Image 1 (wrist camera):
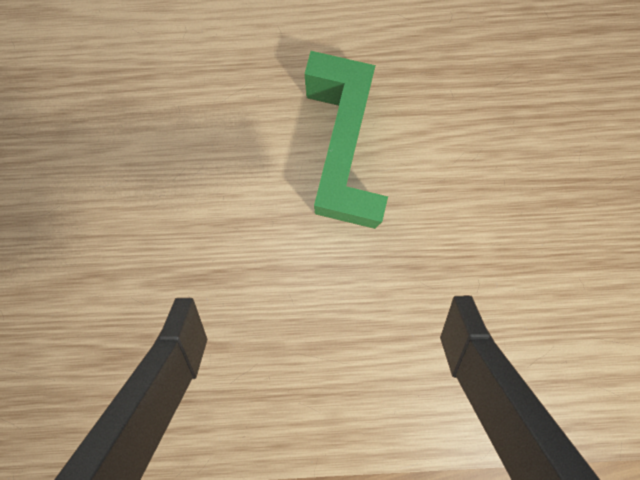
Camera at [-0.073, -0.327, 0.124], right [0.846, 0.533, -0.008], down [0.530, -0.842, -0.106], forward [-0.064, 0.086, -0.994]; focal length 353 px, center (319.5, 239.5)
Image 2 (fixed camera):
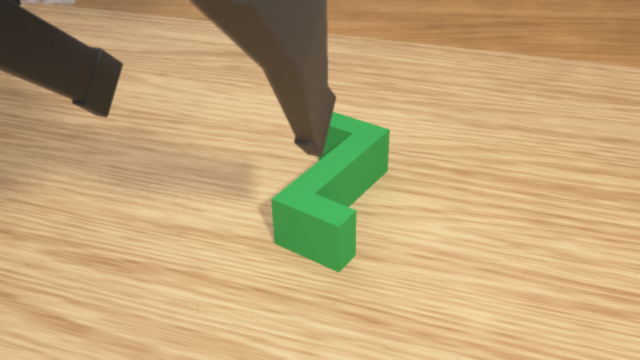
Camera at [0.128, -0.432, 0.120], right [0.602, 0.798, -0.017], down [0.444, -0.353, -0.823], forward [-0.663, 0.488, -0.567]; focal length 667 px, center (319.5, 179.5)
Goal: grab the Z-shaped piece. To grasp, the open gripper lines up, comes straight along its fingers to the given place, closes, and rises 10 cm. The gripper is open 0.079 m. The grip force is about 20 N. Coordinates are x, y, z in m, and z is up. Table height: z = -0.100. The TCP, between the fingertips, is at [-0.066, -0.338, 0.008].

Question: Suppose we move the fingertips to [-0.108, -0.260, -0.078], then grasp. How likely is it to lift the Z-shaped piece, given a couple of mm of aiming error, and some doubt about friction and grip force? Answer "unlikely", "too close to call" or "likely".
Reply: likely
